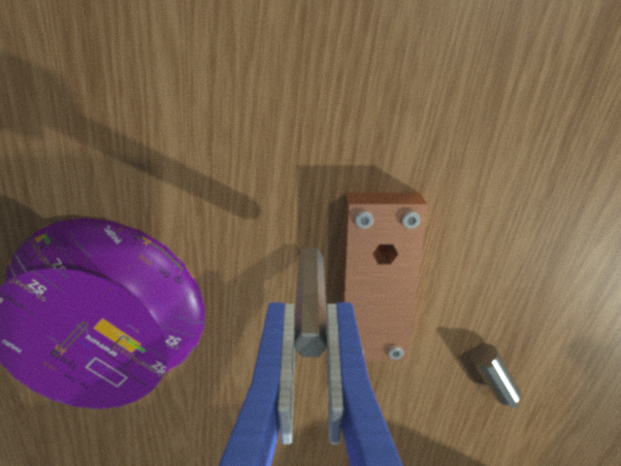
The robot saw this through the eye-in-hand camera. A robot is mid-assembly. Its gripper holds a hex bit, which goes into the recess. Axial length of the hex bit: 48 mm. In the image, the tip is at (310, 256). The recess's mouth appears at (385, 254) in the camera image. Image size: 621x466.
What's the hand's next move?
Move the hex bit 26.8 mm right and 5.7 mm to the far side. Then guide it straight in.
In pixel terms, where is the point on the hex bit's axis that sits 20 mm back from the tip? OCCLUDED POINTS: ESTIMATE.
(310, 286)
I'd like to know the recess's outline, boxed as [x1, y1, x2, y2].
[372, 243, 397, 264]
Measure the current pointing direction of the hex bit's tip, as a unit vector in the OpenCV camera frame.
[0.00, -0.42, 0.91]
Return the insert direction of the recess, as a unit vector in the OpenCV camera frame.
[0.00, -0.42, 0.91]
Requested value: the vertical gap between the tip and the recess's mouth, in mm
2.4 mm
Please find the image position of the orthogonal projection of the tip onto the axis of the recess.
(386, 257)
